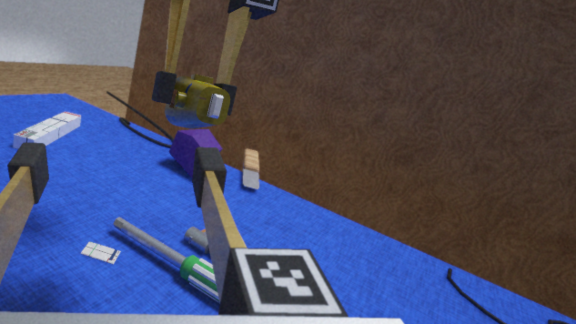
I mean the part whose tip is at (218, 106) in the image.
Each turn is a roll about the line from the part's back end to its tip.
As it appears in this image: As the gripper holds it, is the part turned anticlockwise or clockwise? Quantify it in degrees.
Clockwise, 2°

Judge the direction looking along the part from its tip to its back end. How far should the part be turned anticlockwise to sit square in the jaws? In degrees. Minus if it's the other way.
2
